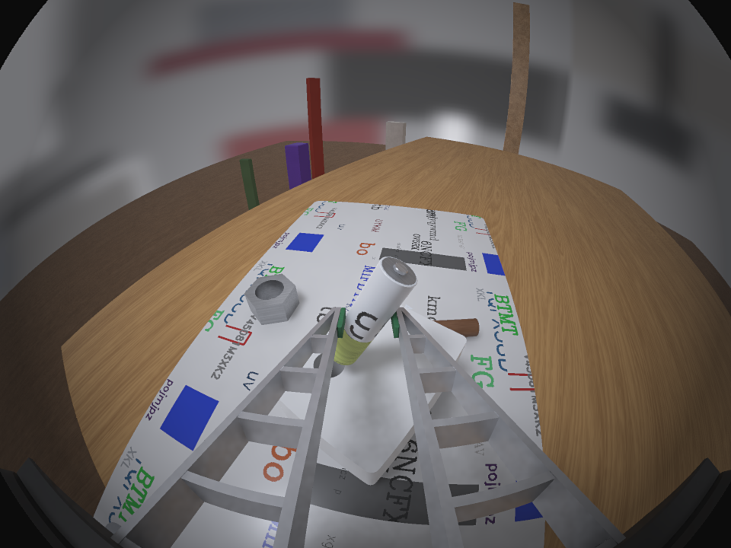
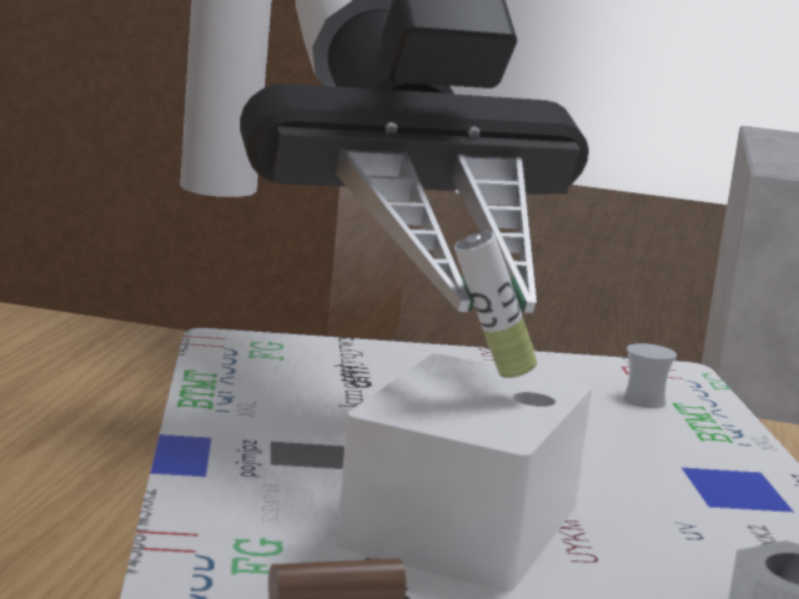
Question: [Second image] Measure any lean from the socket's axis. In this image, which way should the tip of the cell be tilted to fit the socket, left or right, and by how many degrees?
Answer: Left, 23 degrees
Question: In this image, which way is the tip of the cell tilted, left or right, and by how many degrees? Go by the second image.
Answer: Right, 23 degrees
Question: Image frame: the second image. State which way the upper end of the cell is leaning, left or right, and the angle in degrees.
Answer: Left, 23 degrees
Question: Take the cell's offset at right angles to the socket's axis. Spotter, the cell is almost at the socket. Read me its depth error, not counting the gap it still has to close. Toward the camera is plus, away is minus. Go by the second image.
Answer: +2.6 mm
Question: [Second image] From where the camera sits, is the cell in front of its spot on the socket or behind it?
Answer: in front
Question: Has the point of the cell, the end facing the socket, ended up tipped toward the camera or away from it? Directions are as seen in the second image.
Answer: Away from it
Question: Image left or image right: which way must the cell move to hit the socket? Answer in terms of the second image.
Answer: Image right
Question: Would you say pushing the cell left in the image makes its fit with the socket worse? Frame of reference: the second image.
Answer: Yes
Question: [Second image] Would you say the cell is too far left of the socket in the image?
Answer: Yes
